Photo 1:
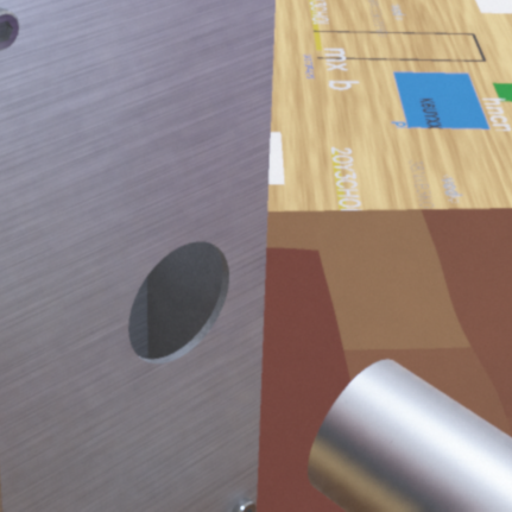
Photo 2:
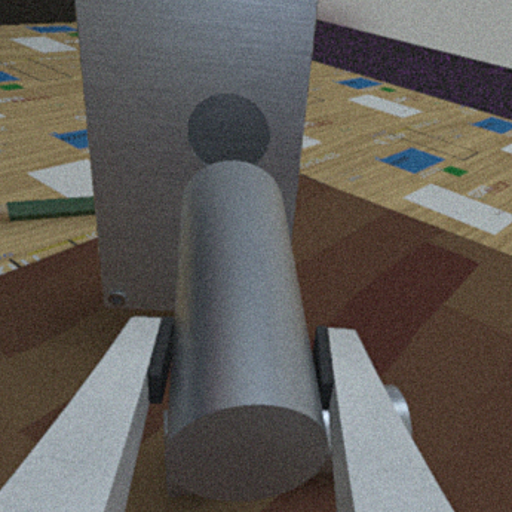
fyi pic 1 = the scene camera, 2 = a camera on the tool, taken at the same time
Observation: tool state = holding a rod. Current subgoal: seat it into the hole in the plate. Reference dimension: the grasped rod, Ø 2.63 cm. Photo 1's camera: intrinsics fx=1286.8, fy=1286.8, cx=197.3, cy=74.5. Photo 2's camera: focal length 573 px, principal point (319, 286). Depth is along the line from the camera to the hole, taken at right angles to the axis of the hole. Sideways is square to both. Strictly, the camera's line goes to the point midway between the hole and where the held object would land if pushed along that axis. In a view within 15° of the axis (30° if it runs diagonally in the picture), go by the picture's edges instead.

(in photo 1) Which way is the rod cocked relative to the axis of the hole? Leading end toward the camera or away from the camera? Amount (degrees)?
7° toward

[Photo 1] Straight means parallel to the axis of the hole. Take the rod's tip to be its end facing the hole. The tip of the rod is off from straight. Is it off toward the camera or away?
toward

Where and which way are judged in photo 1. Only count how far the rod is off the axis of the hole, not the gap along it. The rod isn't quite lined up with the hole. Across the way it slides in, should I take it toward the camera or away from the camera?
toward

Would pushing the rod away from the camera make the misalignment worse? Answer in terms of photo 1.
Yes
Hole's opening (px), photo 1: (180, 303)
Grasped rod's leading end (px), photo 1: (355, 424)
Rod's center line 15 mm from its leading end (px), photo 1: (424, 472)
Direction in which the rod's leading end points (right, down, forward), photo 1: [-0.71, -0.39, 0.58]
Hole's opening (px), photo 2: (228, 135)
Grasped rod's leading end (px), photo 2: (233, 205)
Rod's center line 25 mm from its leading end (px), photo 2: (236, 262)
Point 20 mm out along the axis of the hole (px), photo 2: (225, 157)
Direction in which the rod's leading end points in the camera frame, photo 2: [-0.15, -0.63, 0.76]
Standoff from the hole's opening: 44 mm
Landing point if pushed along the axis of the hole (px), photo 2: (238, 148)
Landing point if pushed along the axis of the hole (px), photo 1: (192, 313)
